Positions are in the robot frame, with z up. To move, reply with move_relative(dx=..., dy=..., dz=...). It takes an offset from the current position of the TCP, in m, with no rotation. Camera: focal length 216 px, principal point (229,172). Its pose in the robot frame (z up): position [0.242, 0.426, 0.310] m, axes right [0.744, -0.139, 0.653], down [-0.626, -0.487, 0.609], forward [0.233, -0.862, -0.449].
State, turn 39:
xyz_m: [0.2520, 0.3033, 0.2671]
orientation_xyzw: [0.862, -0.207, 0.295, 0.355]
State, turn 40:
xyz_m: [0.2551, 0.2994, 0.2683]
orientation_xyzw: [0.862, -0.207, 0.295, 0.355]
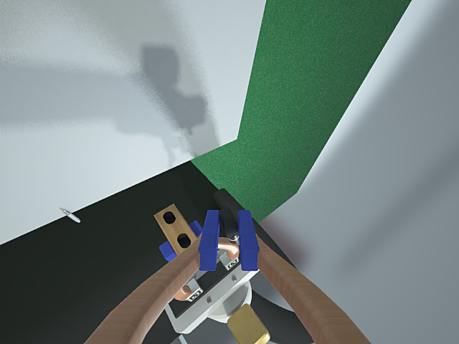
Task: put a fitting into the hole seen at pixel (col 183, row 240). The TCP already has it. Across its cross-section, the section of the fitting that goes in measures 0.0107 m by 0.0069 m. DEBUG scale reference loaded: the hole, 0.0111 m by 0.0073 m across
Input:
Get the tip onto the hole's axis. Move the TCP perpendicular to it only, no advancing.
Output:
move_relative(dx=-0.0257, dy=0.0034, dz=-0.0196)
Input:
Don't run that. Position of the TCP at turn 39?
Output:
[0.2520, 0.3033, 0.2671]
